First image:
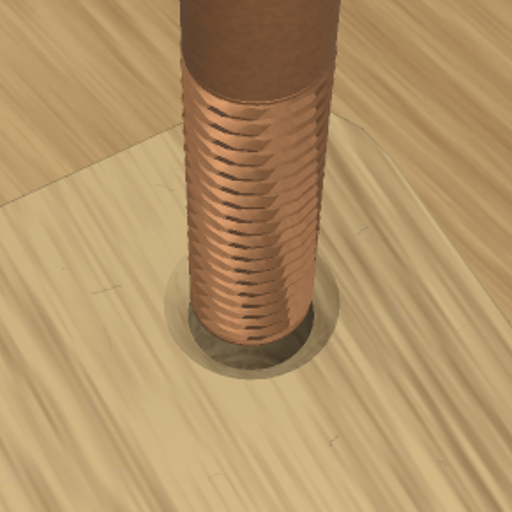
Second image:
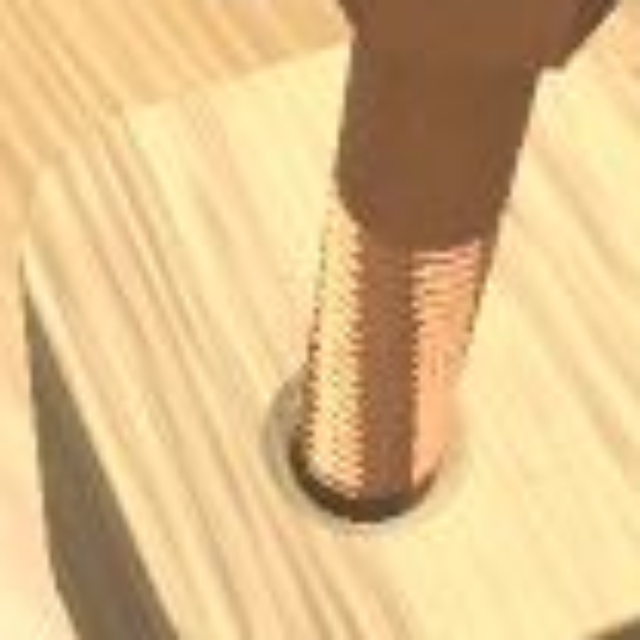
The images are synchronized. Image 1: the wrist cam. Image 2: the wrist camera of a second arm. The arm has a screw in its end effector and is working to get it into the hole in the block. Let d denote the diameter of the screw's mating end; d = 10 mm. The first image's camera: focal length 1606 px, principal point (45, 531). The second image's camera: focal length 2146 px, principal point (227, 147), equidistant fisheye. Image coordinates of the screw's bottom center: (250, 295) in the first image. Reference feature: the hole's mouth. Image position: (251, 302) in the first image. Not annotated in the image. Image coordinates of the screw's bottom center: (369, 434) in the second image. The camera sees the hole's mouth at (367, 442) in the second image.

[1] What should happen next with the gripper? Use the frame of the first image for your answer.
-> It's lined up and straight, so guide it straight in.
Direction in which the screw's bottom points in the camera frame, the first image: [0.10, 0.39, 0.91]
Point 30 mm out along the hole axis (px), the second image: (413, 189)
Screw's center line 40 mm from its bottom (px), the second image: (444, 68)
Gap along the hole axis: 1.1 mm
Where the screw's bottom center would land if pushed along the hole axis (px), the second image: (368, 442)
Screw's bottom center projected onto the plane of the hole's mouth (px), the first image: (250, 302)
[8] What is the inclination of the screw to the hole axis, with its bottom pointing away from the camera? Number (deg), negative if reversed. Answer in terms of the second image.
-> 0
